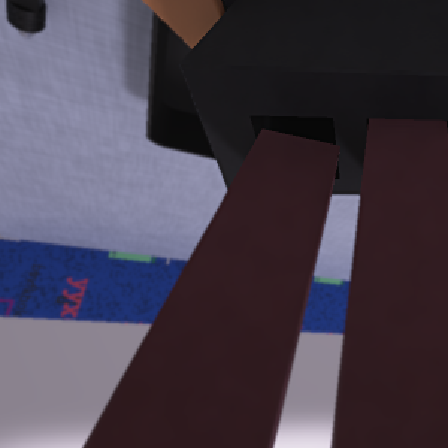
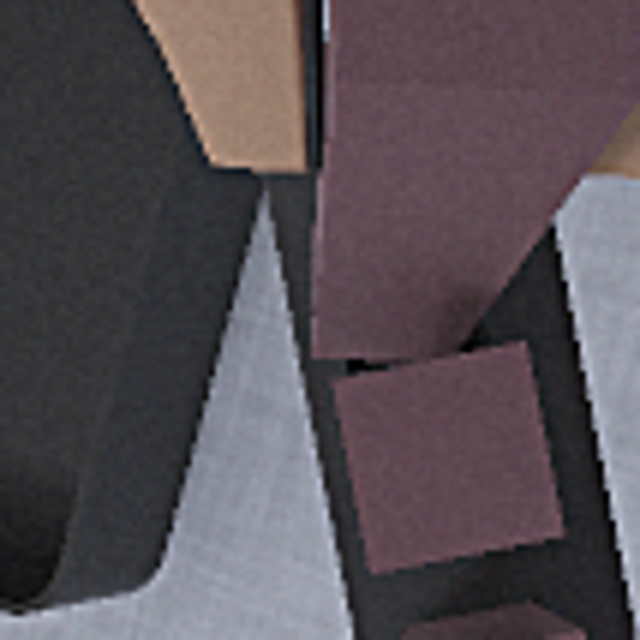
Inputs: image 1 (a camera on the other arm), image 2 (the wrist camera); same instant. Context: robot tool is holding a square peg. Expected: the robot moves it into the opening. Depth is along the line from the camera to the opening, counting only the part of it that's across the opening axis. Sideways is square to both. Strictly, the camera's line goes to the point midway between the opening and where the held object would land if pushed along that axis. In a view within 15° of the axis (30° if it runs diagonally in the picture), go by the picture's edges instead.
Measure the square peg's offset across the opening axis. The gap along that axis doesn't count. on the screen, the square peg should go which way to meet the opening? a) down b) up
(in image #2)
b
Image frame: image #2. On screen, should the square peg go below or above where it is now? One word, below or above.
above
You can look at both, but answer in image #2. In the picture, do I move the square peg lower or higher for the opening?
Move it higher in the picture.
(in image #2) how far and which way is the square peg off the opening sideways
2.1 mm left
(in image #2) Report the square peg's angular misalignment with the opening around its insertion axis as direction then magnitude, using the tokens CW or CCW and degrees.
CW 13.1
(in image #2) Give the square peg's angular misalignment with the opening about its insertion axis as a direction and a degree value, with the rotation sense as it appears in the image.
clockwise 13.1 deg
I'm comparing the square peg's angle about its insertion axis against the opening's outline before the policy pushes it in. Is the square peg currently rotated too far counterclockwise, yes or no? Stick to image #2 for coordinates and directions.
No.
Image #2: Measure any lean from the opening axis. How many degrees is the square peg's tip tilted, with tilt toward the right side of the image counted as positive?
-5.1°
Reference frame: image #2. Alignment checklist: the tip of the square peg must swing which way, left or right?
right
